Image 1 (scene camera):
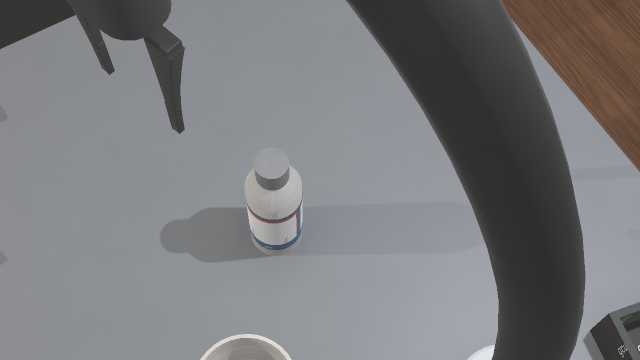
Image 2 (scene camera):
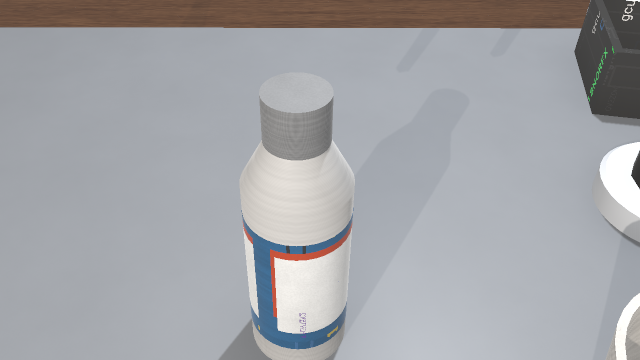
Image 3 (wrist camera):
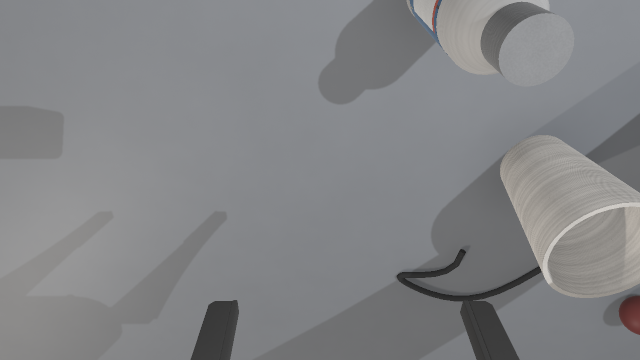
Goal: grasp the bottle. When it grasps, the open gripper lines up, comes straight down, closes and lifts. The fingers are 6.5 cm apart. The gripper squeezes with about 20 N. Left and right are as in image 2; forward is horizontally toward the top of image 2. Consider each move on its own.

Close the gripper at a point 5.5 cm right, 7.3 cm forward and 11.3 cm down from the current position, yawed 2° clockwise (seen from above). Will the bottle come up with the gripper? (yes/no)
yes

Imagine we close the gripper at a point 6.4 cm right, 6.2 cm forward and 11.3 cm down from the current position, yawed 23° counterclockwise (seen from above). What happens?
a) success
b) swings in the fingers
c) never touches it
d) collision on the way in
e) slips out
e

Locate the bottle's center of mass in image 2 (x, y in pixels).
(298, 244)

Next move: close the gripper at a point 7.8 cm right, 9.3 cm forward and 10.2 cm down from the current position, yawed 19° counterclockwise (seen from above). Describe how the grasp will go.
A finger hits the bottle on the way in.

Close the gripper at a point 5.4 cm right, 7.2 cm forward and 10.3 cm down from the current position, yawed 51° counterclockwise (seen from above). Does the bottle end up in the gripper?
Yes.

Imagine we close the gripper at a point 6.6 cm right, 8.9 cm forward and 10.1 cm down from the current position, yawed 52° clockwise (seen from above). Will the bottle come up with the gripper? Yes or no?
No
